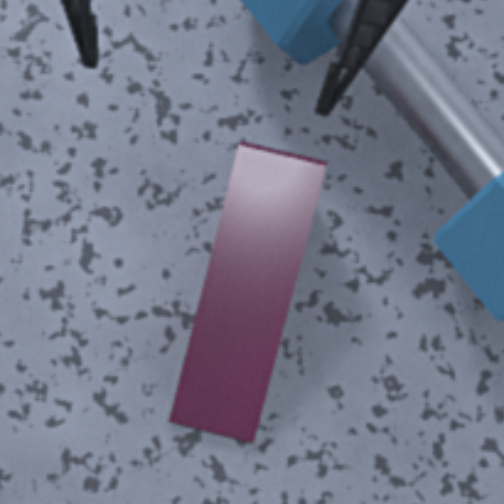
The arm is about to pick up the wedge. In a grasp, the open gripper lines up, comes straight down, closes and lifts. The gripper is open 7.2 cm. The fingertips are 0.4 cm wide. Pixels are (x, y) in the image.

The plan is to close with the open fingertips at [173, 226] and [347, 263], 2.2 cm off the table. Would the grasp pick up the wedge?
Yes
